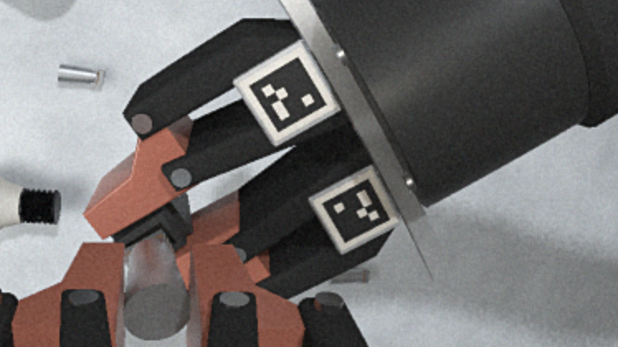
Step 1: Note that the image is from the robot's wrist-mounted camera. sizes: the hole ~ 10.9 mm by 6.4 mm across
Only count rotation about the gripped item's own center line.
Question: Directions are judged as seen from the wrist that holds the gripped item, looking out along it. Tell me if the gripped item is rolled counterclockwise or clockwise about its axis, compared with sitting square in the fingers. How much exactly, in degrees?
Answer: Counterclockwise, 31°

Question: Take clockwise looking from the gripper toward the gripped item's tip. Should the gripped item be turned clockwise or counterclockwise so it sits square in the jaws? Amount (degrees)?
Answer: Clockwise, 31°
